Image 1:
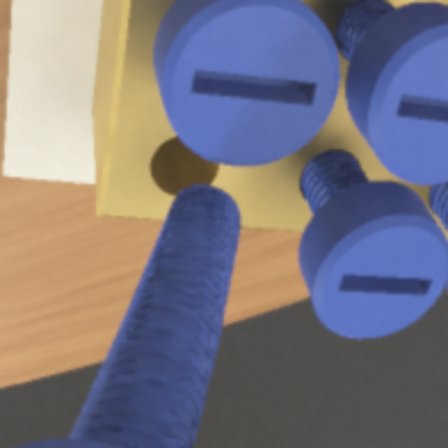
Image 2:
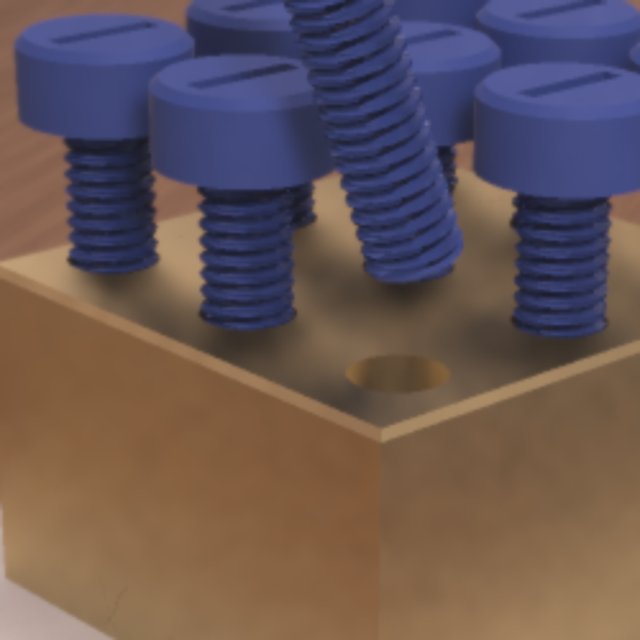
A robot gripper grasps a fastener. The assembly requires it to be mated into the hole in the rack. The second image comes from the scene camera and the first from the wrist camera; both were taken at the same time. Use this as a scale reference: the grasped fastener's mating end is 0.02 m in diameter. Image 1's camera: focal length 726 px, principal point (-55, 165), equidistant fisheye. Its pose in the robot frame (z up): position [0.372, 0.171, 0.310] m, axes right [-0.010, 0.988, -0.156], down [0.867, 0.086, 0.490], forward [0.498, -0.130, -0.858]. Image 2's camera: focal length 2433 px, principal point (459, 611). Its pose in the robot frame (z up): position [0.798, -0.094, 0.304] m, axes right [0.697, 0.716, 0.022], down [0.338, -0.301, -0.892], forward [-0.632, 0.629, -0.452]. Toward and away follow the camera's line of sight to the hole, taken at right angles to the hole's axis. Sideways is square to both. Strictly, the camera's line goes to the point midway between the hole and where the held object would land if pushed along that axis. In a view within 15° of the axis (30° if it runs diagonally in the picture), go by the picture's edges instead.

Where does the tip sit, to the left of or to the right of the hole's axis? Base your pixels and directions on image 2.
right
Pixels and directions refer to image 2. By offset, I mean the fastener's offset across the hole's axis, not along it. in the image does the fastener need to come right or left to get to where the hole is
left
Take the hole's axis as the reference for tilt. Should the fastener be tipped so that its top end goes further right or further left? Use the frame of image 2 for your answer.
right
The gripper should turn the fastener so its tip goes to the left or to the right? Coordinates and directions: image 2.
So the tip goes to the left.
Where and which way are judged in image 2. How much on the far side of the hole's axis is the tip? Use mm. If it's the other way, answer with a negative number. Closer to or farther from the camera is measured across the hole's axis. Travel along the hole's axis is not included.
0.5
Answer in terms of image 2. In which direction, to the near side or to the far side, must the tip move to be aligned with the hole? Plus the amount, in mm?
0.5 mm to the near side
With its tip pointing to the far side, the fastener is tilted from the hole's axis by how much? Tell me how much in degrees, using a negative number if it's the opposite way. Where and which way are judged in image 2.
8
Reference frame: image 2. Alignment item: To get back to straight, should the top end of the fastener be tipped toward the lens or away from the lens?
The top end should be tipped 8° away from the lens.
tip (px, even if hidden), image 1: (205, 218)
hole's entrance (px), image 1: (185, 166)
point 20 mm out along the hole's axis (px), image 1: (194, 204)
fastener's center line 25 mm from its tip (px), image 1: (191, 263)
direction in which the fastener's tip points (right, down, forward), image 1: [0.43, -0.36, 0.83]
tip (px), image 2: (416, 259)
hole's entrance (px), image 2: (398, 373)
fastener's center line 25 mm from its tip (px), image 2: (381, 142)
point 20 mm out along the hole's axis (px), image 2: (399, 276)
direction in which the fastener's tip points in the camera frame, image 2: [0.25, 0.80, 0.55]
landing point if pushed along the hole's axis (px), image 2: (414, 372)
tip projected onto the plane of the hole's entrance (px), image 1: (193, 172)
